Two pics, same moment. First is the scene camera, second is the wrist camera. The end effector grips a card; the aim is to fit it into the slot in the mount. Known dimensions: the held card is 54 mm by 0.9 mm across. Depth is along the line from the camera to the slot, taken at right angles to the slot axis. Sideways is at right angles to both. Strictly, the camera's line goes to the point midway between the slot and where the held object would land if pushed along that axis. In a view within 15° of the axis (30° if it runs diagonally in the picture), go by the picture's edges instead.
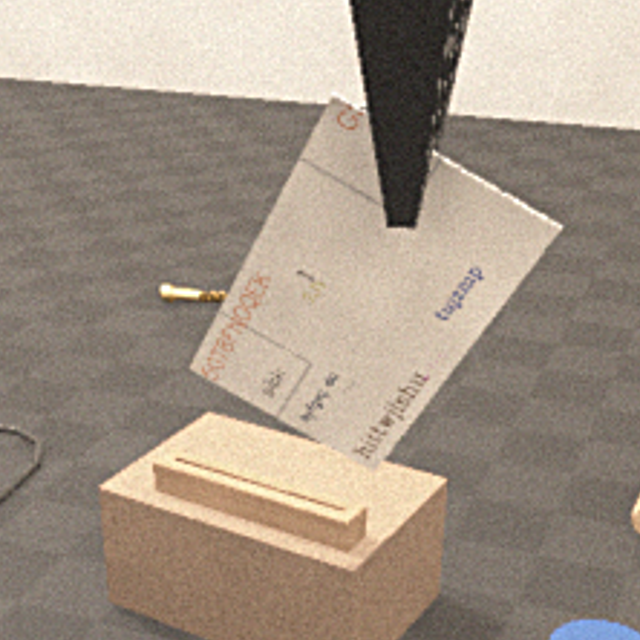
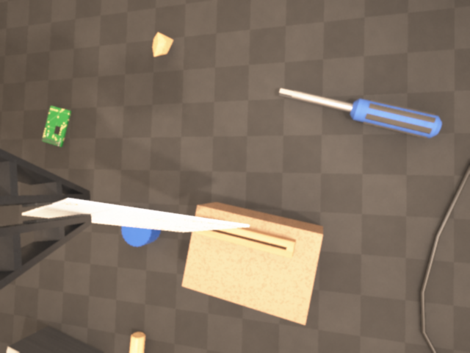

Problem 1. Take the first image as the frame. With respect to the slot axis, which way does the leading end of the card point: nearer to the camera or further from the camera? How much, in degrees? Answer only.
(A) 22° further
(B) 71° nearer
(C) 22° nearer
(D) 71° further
A
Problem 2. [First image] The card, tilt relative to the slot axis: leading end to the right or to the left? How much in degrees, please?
23° left
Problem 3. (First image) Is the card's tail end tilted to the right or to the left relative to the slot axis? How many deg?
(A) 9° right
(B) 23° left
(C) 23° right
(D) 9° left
C
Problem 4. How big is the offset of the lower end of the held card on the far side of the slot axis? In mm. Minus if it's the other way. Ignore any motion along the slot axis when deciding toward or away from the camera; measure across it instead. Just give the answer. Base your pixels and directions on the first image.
-11.4
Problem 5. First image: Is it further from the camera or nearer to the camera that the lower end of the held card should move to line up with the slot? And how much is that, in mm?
11.4 mm further
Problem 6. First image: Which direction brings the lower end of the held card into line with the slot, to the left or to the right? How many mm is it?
6.9 mm left
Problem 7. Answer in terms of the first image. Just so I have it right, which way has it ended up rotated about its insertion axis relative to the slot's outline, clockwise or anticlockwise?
Anticlockwise
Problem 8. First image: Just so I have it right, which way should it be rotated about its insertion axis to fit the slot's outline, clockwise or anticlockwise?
Clockwise
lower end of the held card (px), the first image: (282, 420)
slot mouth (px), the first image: (256, 482)
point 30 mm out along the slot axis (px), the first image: (255, 382)
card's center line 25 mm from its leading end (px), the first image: (323, 356)
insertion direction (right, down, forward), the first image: [0.02, 0.85, 0.53]
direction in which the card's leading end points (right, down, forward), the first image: [-0.37, 0.55, 0.75]
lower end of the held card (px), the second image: (212, 228)
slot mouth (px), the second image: (242, 237)
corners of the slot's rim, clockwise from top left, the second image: (202, 226), (285, 247), (284, 249), (202, 228)
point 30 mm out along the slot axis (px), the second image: (228, 246)
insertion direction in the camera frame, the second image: [0.28, 0.04, 0.96]
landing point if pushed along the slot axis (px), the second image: (226, 223)
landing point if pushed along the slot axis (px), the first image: (282, 503)
